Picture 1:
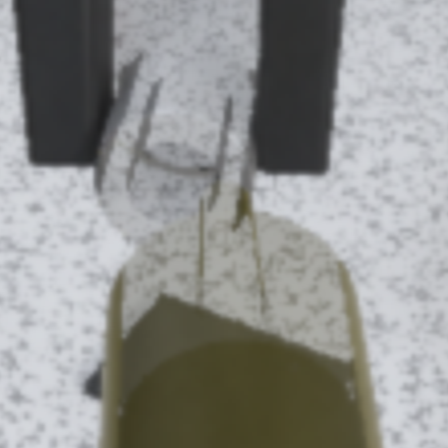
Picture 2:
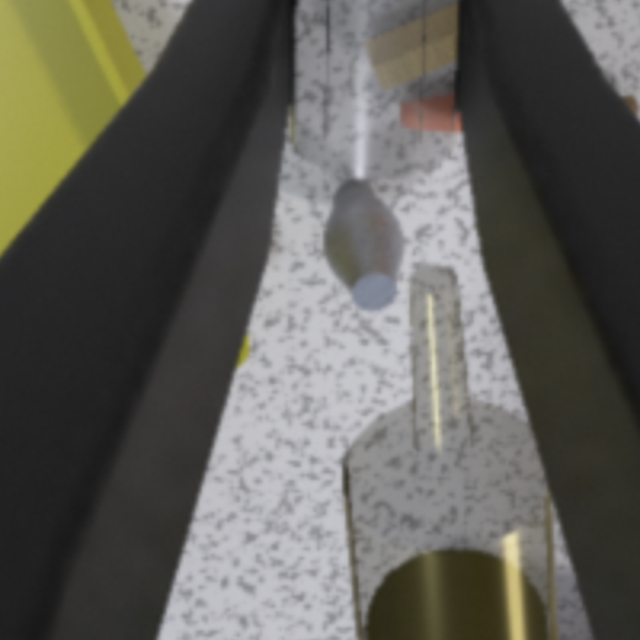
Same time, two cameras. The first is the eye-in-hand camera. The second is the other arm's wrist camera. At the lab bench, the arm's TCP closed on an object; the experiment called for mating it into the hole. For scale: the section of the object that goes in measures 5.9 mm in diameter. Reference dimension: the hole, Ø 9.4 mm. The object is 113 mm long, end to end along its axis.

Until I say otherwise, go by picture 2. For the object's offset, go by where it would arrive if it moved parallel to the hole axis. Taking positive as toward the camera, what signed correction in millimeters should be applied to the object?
-4.0 mm
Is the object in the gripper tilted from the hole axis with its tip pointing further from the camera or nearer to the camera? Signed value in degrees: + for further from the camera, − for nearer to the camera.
-1
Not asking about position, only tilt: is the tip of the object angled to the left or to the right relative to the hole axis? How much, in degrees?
Left, 6°
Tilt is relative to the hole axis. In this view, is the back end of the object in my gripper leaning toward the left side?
No
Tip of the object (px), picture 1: [226, 203]
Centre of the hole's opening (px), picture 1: [173, 183]
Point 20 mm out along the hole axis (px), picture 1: [152, 278]
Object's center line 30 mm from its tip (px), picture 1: [235, 371]
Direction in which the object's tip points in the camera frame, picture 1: [0.04, -0.39, 0.92]
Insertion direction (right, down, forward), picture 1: [0.14, -0.38, 0.91]
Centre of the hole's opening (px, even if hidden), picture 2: [372, 138]
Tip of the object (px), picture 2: [433, 278]
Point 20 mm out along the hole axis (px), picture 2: [367, 316]
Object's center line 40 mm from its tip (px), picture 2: [455, 609]
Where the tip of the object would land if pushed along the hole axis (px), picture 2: [438, 162]
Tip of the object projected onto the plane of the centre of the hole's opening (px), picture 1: [235, 147]
